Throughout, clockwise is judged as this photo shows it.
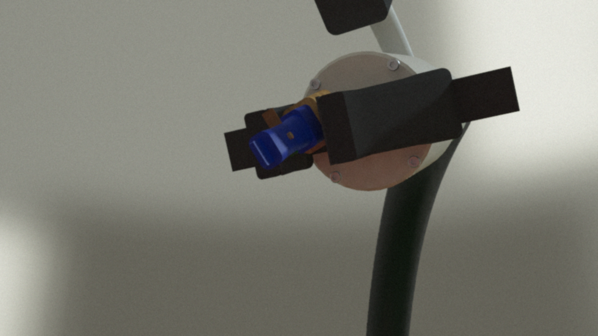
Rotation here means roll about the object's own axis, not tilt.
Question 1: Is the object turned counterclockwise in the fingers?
yes

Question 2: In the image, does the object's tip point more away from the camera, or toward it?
toward

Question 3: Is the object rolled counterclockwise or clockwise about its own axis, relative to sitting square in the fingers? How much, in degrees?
counterclockwise, 18 deg
